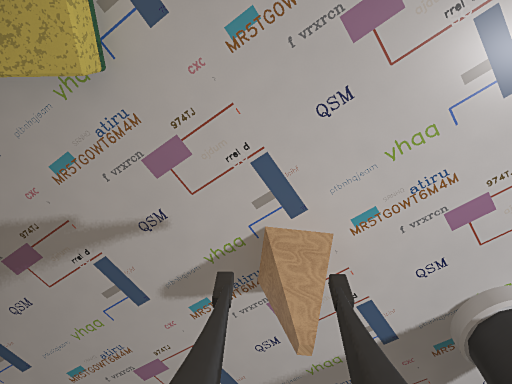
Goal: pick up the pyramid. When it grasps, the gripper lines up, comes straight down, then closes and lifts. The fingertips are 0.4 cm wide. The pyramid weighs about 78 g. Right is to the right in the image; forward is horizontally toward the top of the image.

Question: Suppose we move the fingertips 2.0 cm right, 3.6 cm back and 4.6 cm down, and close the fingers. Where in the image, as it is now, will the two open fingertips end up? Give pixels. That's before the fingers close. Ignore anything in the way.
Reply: [269, 275] and [341, 277]

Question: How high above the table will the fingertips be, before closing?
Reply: 5.7 cm

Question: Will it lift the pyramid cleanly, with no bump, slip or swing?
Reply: No

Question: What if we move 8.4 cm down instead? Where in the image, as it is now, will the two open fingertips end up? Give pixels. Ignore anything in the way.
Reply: [243, 204] and [310, 205]

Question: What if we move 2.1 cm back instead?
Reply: [235, 306] and [325, 308]

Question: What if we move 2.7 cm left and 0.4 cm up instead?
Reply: [182, 280] and [278, 283]
